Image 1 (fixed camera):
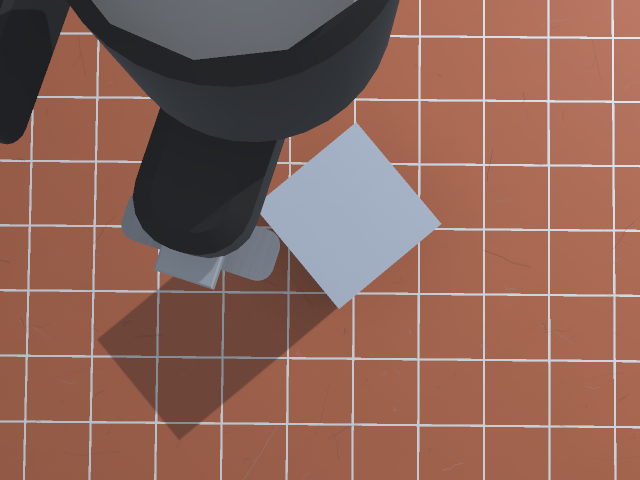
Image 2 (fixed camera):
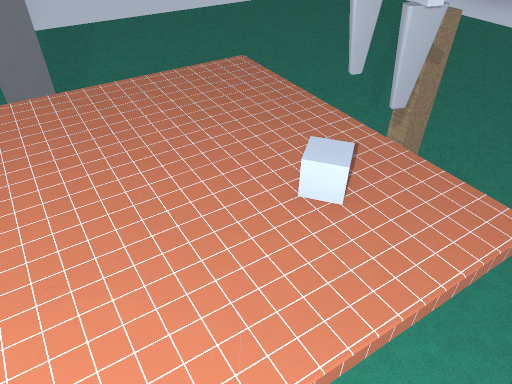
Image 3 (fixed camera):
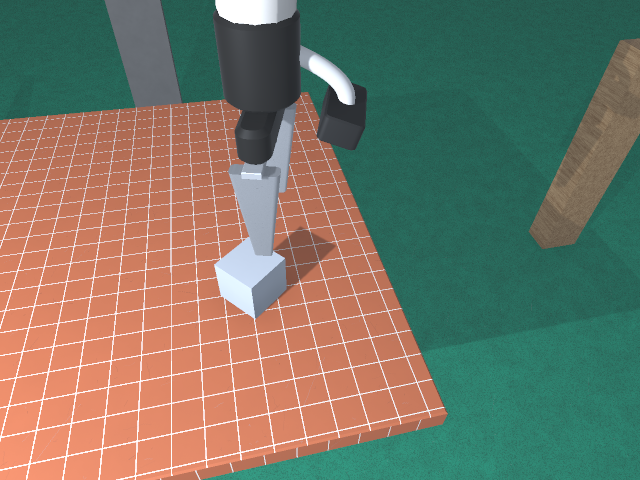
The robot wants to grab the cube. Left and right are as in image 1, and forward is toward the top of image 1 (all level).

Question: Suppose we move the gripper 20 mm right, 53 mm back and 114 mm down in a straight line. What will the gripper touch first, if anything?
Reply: The cube
